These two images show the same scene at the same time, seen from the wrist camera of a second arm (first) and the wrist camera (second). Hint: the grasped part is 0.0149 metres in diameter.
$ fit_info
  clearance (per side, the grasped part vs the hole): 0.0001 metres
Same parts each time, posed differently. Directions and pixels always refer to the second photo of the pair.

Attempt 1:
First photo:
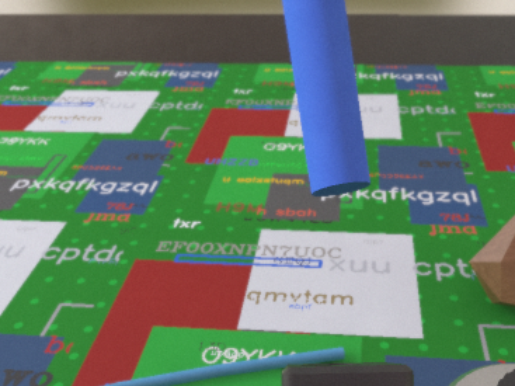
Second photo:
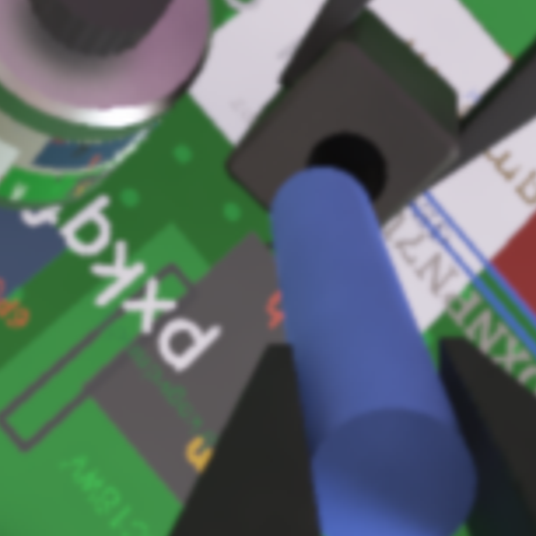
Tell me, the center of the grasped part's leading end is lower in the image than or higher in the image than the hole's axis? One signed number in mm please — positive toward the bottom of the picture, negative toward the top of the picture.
-5
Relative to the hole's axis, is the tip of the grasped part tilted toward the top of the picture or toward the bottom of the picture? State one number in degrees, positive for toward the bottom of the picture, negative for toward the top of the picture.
0
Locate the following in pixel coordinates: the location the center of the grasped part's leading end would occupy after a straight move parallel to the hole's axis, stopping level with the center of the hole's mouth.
(345, 146)
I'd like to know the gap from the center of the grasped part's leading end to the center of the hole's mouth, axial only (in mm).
44 mm

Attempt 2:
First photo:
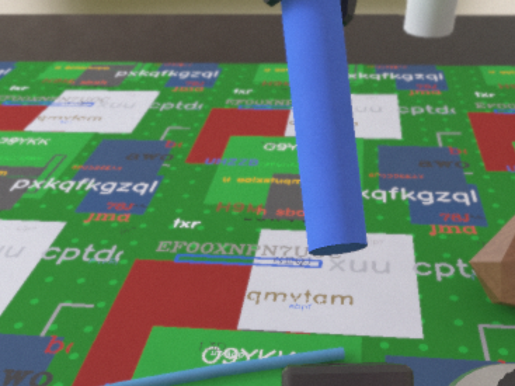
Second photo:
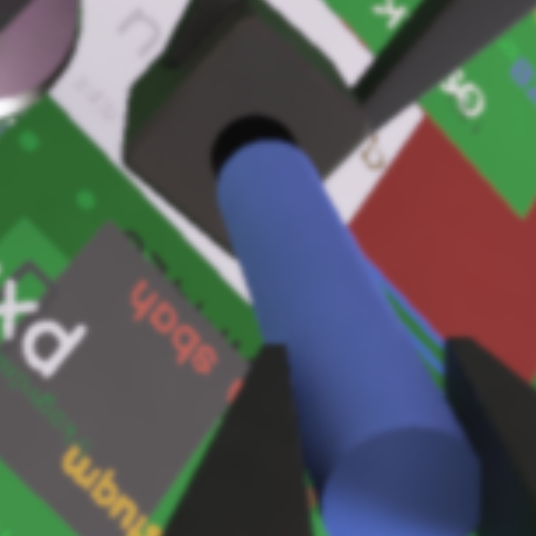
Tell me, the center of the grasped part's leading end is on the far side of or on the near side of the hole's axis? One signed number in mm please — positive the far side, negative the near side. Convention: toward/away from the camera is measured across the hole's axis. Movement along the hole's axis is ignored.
-3
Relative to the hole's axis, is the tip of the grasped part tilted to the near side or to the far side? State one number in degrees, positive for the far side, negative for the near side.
-4
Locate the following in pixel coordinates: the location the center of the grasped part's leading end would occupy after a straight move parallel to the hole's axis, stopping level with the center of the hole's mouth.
(254, 138)
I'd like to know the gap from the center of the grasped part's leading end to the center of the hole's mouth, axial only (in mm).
29 mm

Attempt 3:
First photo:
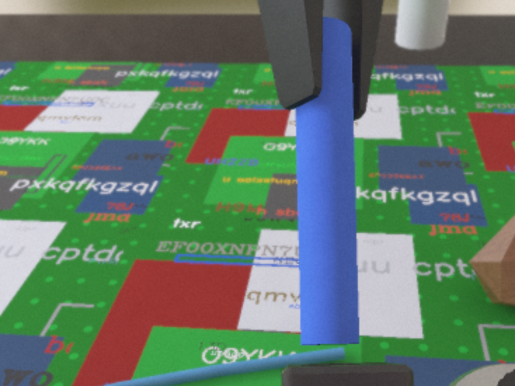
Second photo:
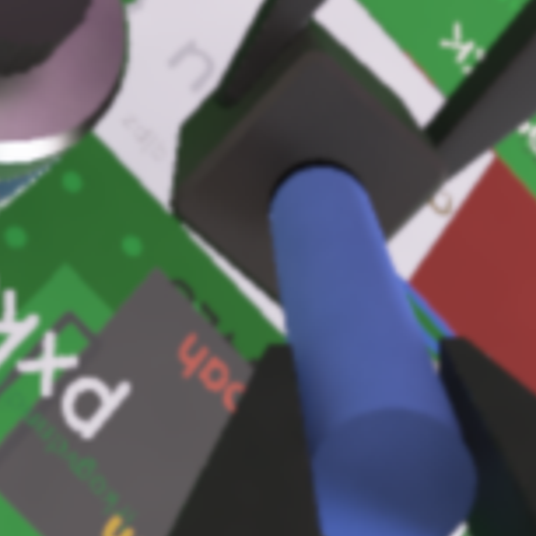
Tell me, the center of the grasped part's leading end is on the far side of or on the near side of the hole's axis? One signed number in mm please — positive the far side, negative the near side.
0
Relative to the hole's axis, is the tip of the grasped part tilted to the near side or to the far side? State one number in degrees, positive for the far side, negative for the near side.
0
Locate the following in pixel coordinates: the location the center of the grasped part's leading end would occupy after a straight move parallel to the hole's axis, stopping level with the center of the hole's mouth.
(318, 206)
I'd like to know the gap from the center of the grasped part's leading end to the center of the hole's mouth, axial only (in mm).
5 mm
